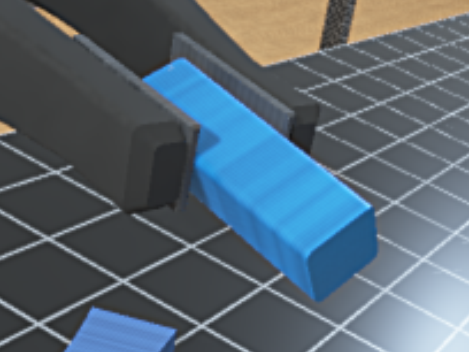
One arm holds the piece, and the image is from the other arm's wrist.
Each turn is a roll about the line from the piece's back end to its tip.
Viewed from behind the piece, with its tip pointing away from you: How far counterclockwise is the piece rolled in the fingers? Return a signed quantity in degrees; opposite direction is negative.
-28
